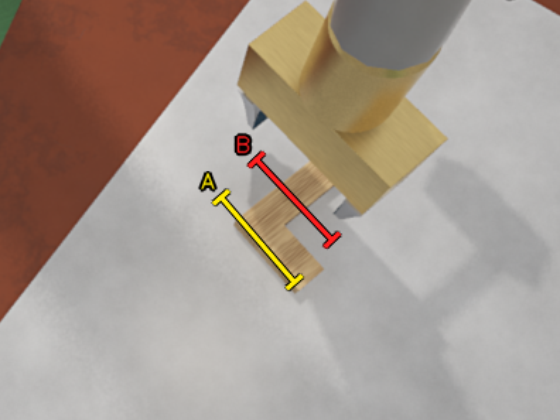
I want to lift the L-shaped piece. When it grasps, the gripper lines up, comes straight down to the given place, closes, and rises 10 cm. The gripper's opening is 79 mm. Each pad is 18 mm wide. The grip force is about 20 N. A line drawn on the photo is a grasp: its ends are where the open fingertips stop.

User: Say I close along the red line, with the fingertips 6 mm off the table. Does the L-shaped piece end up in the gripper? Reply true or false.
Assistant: true
